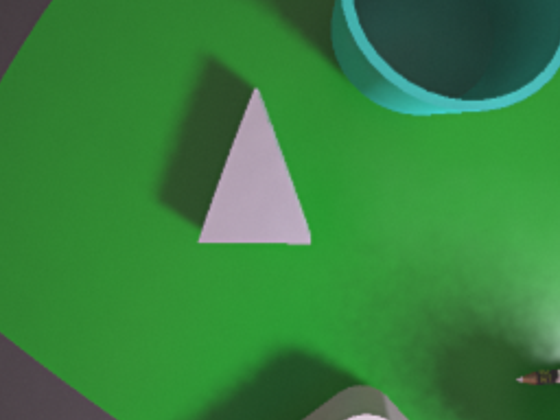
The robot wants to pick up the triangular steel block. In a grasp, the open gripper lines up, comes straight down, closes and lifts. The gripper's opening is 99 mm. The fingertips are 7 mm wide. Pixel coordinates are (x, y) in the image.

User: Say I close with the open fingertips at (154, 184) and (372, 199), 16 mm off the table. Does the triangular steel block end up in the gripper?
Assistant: Yes
